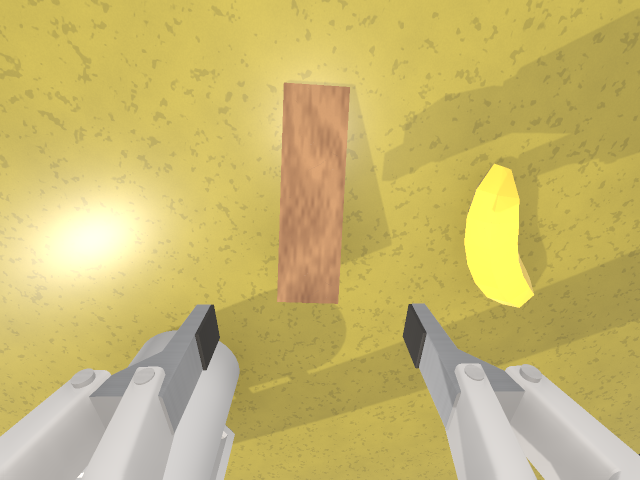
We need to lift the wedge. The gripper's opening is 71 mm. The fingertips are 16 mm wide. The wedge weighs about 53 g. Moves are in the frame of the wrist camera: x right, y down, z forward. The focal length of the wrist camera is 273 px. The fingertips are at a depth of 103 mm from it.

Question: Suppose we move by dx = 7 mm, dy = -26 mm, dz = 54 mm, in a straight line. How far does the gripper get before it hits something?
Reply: All the way

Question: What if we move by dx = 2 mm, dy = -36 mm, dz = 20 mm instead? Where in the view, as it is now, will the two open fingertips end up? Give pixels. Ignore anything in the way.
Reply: [239, 226] and [396, 227]

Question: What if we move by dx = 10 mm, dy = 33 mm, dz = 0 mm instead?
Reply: [243, 409] and [430, 407]

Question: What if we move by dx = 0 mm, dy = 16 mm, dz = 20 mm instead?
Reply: [234, 343] and [391, 342]

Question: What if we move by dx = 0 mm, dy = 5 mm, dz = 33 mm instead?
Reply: [242, 312] and [384, 311]

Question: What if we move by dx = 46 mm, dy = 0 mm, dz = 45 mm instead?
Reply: [333, 296] and [463, 296]

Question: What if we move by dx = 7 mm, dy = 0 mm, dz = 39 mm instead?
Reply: [260, 298] and [396, 298]

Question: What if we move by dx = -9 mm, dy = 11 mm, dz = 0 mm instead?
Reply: [193, 351] and [381, 349]

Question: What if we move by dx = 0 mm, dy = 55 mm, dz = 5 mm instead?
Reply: [221, 458] and [401, 455]
